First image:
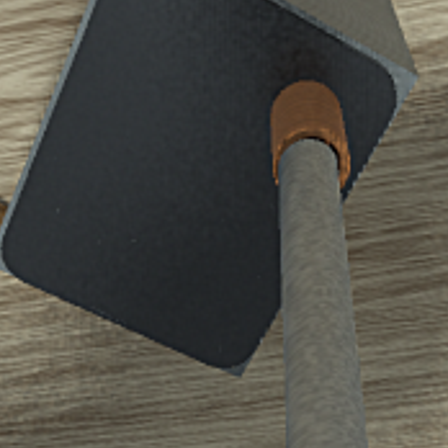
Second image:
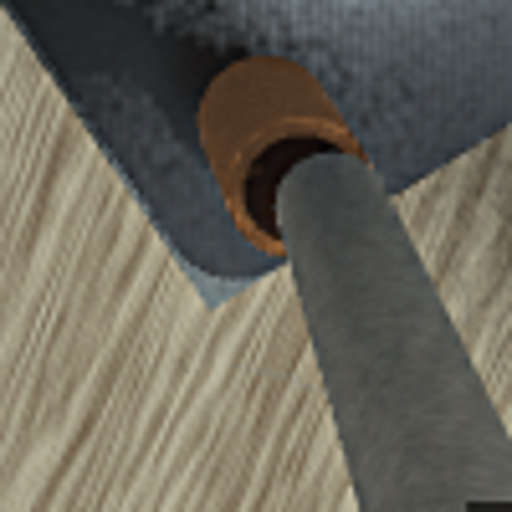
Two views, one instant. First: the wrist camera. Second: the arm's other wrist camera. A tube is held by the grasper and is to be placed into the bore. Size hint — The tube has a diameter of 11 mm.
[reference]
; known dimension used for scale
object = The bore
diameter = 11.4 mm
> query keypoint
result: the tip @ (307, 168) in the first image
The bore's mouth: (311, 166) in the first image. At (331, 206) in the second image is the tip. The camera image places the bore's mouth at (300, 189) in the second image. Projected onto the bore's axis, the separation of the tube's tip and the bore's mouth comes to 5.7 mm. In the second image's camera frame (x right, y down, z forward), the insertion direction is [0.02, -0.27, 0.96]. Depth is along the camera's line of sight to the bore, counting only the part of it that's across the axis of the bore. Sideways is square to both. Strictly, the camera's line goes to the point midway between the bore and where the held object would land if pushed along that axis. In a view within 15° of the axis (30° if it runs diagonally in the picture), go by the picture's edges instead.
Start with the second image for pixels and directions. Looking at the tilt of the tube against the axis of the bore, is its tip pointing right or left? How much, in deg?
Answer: Right, 2°
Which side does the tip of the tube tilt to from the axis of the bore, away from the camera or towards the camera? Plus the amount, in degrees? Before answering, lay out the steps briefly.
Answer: If it were straight, the tube would be seen about 20° from end-on
It's seen about 16° from end-on
Its tail end leans 20 - 16 = 4° towards the camera, so its tip points away from the camera
=> Away, 4°
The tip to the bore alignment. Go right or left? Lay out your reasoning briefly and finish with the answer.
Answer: Tip at (331, 206), bore at (300, 189)
Gap along the axis ≈ 5.7 mm
Pushed straight in, it lands at (322, 190)
Its miss has a component of 19.6 px right
Scale that way ≈ 10.14 px/mm
Offset = 19.6 / 10.14 = 1.9 mm
=> Left
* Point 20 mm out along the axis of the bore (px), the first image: (316, 209)
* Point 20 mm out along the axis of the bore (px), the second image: (332, 252)
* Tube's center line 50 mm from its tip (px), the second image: (396, 373)
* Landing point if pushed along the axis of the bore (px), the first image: (306, 156)
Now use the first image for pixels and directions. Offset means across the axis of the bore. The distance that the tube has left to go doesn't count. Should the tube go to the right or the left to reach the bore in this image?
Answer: The right
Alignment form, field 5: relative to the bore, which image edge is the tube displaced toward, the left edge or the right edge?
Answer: Left edge
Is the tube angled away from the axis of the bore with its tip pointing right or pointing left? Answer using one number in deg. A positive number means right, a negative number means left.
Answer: 1
